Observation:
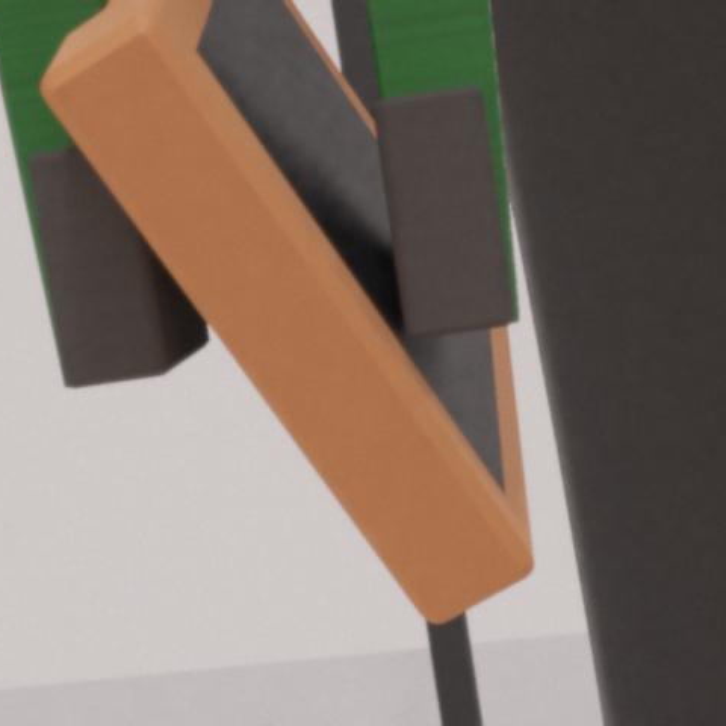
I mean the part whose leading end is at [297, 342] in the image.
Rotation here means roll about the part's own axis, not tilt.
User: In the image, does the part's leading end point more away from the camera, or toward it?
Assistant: Toward

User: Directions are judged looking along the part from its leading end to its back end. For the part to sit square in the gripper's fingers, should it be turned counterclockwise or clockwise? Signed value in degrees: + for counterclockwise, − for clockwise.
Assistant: -24
